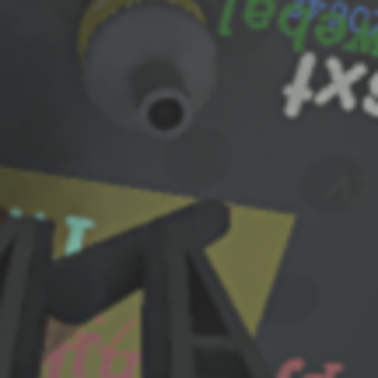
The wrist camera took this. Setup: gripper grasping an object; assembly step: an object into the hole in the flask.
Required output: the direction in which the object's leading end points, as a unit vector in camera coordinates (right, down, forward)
[0.24, -0.14, 0.96]
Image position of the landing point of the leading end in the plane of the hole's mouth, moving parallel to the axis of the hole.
[198, 129]
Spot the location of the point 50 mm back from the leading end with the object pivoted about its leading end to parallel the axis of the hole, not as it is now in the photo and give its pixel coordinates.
[281, 354]
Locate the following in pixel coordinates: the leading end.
[228, 210]
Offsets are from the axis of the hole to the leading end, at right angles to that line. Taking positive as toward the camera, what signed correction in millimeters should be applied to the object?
+6.7 mm
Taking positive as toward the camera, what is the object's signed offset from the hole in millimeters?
-6.7 mm
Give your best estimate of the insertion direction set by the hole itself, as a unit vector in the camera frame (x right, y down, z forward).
[-0.14, -0.52, 0.84]
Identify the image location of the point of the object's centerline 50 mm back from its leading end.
[167, 241]
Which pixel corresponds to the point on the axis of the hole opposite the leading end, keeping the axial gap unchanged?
[190, 193]
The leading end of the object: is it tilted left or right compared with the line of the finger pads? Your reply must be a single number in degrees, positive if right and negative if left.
18
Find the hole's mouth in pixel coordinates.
[165, 113]
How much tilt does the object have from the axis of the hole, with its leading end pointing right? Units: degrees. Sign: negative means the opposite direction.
14
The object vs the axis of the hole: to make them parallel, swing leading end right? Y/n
no
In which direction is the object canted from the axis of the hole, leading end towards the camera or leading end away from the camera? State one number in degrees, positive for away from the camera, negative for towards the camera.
29
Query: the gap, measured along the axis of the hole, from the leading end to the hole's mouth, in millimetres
40.6 mm
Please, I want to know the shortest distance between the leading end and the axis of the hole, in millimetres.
9.2 mm
